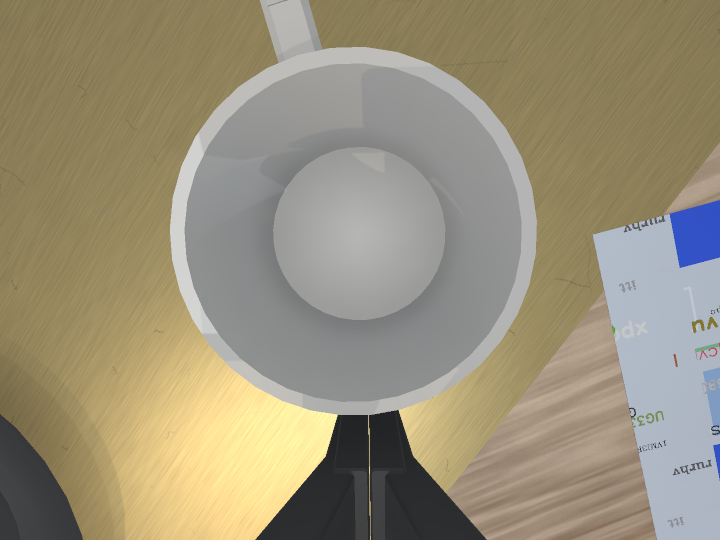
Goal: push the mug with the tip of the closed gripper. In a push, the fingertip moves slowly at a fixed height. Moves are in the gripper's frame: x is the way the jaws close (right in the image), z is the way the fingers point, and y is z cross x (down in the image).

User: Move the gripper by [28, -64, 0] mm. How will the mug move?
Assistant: It slides, and turns counterclockwise by about 35° (seen from above).

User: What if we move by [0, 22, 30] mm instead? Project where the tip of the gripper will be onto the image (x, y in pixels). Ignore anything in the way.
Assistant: [369, 441]

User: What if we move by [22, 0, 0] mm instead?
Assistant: [434, 432]

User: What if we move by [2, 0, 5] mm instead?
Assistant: [373, 424]

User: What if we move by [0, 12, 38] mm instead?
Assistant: [368, 410]

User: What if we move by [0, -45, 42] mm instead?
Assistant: [367, 285]

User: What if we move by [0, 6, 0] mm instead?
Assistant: [369, 449]
